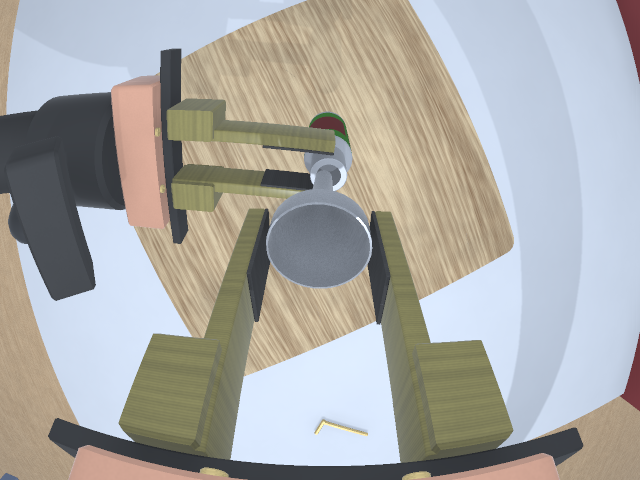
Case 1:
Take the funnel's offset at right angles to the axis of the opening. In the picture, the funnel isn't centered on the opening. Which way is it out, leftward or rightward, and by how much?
Leftward, 2.6 mm

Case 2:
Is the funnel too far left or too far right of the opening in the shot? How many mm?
Left, 2.6 mm

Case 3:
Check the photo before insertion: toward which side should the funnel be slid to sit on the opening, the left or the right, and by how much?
The right, 2.6 mm
